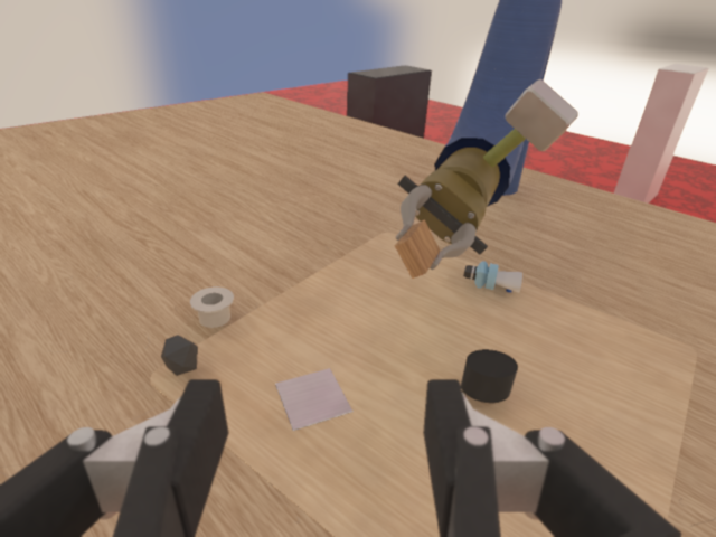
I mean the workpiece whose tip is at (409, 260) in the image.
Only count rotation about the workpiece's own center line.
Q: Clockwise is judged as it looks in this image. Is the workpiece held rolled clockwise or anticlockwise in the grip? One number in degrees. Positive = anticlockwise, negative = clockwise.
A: -23
